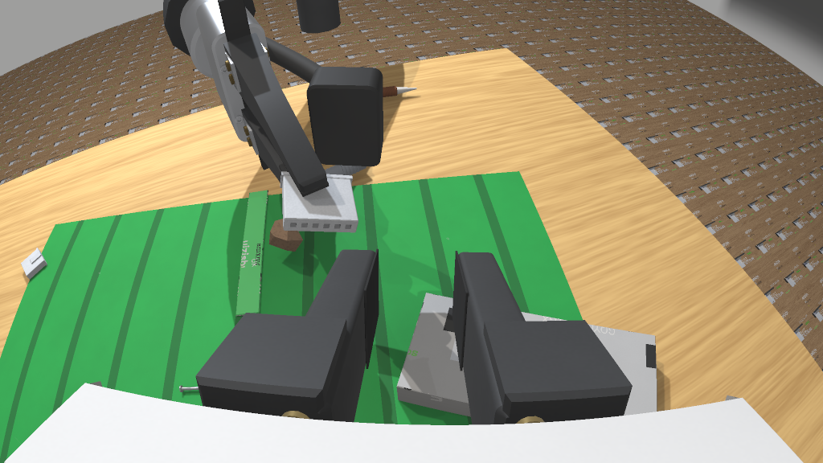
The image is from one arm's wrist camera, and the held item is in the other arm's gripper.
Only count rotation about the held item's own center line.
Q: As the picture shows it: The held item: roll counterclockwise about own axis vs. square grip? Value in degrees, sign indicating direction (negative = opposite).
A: -16
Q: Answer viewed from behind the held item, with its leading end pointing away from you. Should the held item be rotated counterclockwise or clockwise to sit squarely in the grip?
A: Clockwise
